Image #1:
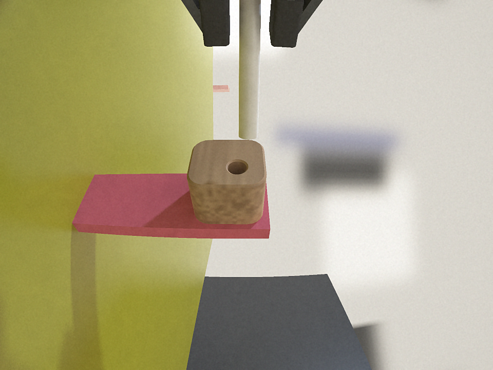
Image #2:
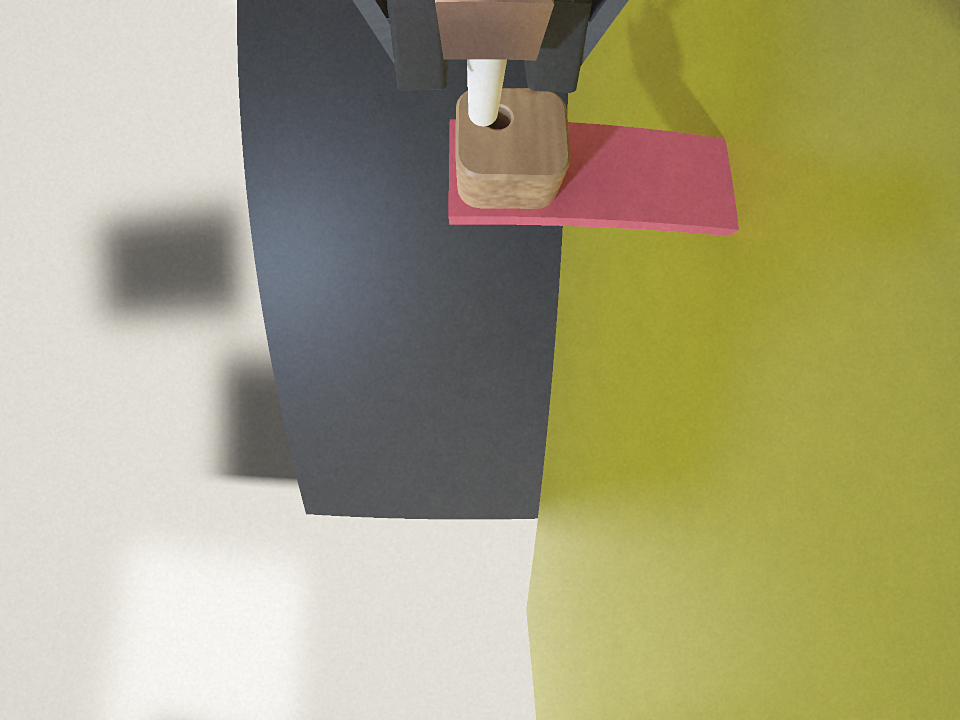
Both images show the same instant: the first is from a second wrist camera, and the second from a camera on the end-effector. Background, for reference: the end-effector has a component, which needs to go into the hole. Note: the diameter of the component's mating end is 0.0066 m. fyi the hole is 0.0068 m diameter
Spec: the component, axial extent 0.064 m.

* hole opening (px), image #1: (237, 166)
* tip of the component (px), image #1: (248, 136)
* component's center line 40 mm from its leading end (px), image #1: (250, 16)
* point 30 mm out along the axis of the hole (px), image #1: (236, 88)
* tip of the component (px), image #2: (483, 112)
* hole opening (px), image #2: (497, 116)
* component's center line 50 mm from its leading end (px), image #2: (490, 11)
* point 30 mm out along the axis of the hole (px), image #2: (505, 42)
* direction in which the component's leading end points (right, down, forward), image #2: [0.01, -0.19, 0.98]
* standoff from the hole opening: 0.98 cm
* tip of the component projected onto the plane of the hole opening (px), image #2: (482, 133)
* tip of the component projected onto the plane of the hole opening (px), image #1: (247, 157)

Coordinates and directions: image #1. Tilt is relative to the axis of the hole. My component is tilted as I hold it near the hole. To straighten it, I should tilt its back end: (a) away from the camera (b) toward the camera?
b

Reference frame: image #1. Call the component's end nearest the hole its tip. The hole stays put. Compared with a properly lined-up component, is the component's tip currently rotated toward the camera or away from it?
The tip is rotated 14° toward the camera.

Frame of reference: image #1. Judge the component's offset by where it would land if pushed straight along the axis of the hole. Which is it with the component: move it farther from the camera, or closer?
Move it closer to the camera, 4.8 mm.

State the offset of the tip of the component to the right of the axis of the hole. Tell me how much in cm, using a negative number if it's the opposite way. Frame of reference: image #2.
-0.35

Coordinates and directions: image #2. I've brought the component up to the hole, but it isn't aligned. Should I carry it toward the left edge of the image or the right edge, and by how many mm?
The right edge, 3.5 mm
